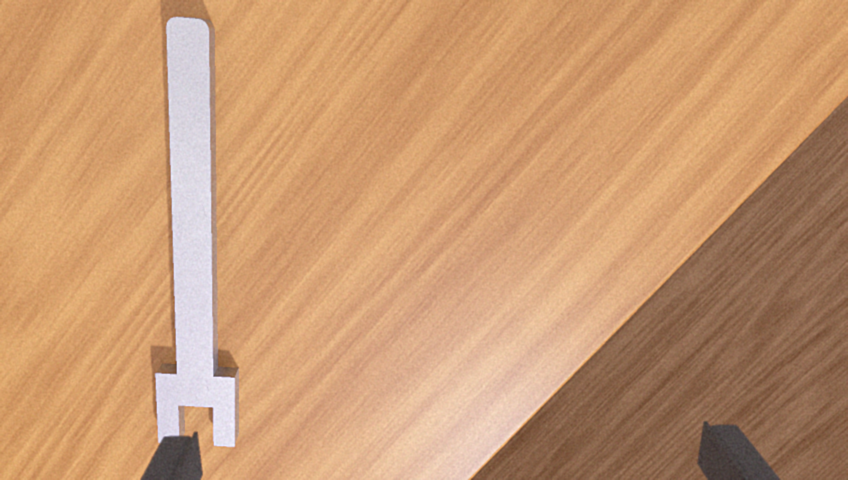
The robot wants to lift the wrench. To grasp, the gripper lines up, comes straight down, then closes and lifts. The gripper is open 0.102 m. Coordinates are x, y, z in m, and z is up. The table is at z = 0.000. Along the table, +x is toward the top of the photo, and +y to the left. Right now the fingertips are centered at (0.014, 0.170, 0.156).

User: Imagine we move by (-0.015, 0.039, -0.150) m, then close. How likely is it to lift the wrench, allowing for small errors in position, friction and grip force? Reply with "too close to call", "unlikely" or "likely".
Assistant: unlikely

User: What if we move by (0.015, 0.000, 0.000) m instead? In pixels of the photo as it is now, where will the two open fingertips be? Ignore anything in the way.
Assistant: (193, 388) and (709, 379)

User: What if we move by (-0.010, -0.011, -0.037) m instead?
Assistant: (285, 397) and (677, 390)

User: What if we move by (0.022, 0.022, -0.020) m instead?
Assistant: (113, 314) and (578, 307)
